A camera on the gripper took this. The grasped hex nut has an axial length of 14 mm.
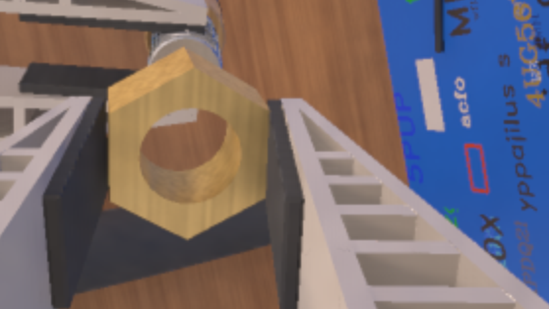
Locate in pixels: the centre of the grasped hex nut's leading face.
x=181, y=128

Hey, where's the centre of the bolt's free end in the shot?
x=185, y=73

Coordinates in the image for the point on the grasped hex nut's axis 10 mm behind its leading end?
x=187, y=149

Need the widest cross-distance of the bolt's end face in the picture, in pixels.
71

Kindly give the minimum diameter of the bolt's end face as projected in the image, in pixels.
68

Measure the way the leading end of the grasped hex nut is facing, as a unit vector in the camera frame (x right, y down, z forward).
[-0.14, -0.37, 0.92]

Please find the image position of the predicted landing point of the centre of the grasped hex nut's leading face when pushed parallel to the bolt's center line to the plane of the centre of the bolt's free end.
x=181, y=87

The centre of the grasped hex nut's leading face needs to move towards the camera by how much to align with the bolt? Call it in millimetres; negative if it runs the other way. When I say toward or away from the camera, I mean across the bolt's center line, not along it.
3.0

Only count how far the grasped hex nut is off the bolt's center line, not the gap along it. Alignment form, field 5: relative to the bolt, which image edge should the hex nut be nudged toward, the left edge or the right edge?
Right edge

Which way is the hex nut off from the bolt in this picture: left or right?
left

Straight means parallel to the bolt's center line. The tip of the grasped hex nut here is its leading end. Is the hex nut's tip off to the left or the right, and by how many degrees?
The left, 7°

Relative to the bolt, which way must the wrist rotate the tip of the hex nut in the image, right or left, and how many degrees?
Right, 7 degrees
